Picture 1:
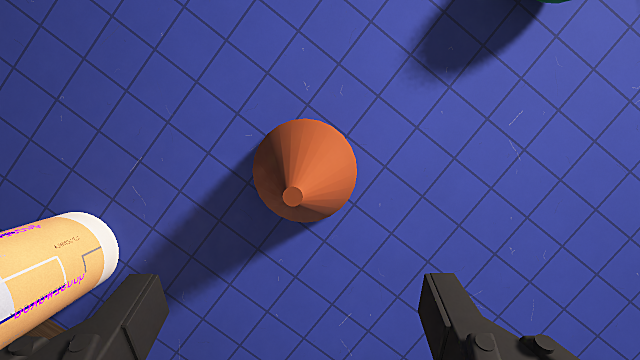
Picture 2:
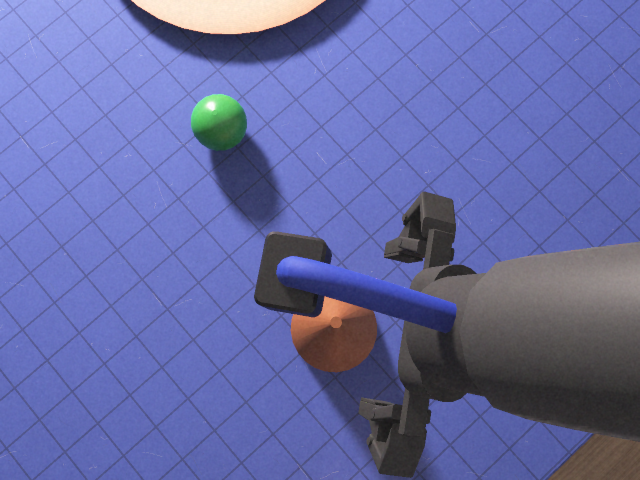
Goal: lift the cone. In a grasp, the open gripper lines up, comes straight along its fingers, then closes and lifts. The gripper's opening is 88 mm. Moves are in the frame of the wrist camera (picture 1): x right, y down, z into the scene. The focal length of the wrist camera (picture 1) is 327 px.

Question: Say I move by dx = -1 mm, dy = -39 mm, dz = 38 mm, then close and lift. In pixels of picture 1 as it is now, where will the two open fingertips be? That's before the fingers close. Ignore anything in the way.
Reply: (201, 179) and (393, 178)

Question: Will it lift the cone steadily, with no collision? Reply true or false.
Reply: true
